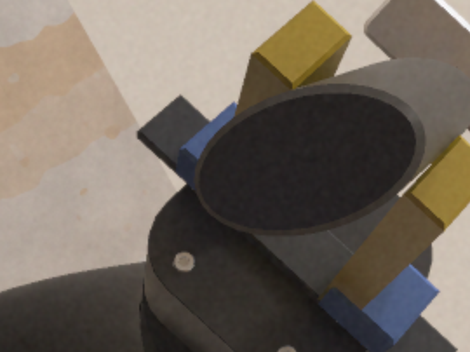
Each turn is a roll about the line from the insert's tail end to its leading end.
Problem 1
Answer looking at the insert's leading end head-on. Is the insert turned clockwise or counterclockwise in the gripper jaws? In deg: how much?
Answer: 31 degrees clockwise
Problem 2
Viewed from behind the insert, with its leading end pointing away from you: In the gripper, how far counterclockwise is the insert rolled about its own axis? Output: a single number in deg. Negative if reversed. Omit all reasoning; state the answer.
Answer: 31
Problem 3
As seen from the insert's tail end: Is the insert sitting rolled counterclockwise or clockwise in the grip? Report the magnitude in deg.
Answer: 31 degrees counterclockwise
